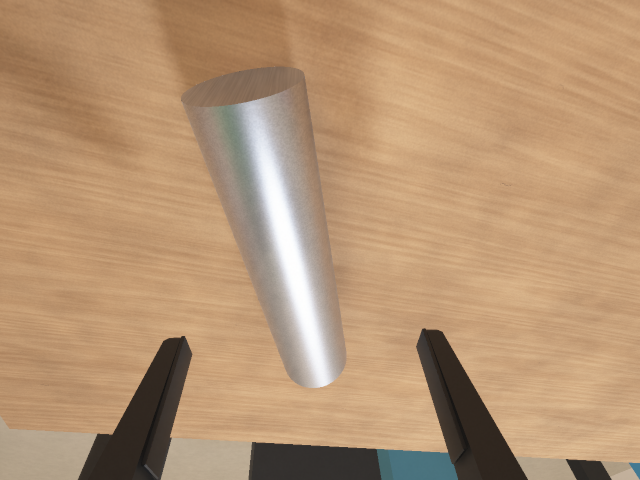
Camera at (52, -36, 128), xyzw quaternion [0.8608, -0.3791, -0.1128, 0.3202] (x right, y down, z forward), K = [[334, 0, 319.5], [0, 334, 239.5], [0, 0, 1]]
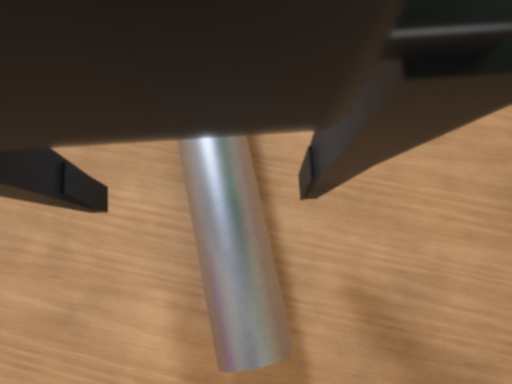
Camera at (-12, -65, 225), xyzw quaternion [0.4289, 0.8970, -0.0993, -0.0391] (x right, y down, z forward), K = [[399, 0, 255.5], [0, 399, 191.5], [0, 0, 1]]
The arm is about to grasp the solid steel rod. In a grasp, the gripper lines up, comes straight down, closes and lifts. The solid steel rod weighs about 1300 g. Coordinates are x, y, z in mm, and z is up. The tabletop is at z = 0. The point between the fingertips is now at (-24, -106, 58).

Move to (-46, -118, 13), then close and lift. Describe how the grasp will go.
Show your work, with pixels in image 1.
Open fingertips: (210, 293) and (373, 288)
Their height above the table: 13 mm
Way in: clear.
The fingers overlap it by 24 mm from their tips.
Width at the pads: 39 mm
Once gripped, the pads press on it about 5° from head-on.
Weight: about 1300 g
Center of mass: (290, 265), 23 mm horizontally from the middle of where it's gripped
That's more twist than the pads can resist.
Answer: It swings in the fingers, since they grip too far from its center of mass.
